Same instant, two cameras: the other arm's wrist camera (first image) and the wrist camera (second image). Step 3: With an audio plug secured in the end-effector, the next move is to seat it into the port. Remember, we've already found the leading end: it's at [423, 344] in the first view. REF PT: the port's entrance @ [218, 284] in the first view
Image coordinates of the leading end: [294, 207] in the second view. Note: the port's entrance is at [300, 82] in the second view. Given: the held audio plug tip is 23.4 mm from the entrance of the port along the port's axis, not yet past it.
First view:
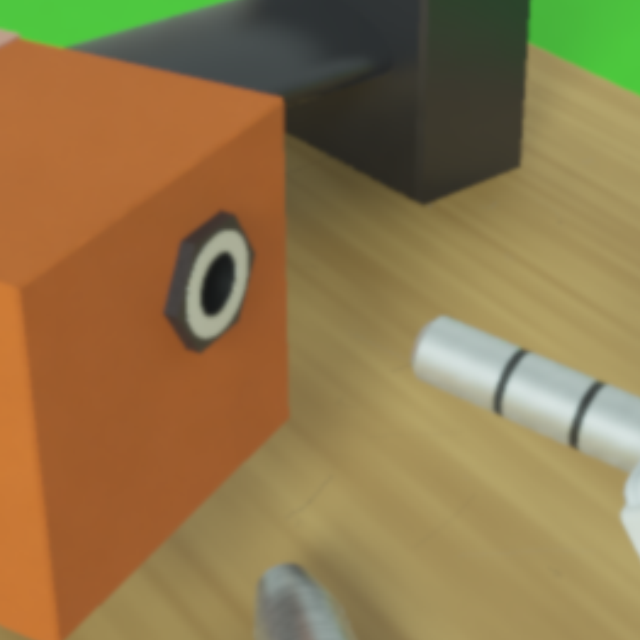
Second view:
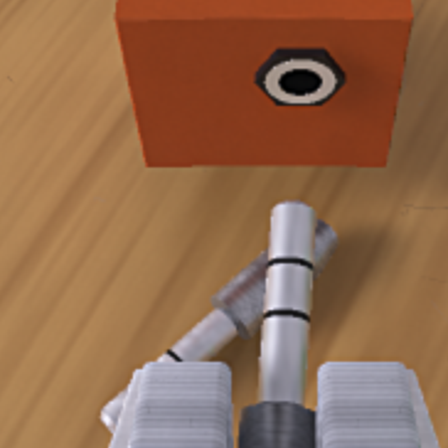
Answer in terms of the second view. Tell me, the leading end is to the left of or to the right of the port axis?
Left
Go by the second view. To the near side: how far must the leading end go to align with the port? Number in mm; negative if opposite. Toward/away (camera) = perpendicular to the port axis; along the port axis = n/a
-0.9
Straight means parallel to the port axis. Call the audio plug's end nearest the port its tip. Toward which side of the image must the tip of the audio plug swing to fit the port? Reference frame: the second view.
Left
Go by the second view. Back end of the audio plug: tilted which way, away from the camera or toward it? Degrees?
Away from the camera, 5°
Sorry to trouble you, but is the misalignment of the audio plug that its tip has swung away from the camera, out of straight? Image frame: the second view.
No
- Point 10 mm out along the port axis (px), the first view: [305, 309]
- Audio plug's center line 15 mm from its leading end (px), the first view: [569, 407]
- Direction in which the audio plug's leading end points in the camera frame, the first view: [-0.82, -0.35, 0.45]
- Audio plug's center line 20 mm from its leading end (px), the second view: [285, 341]
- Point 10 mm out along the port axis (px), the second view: [301, 134]
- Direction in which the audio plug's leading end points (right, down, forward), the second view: [0.07, -0.94, 0.33]
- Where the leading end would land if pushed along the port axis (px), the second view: [292, 78]
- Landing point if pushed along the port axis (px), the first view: [211, 282]
